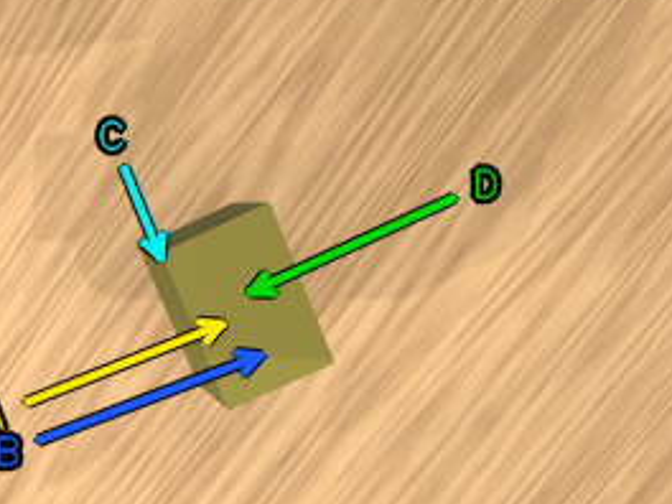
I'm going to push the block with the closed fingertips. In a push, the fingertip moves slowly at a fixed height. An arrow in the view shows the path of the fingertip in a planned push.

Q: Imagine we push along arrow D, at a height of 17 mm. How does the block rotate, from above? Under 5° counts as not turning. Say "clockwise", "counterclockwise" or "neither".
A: neither

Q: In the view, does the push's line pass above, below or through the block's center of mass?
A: Through it

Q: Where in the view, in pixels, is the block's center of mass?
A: [230, 301]

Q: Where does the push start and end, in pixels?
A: From [453, 198] to [251, 292]
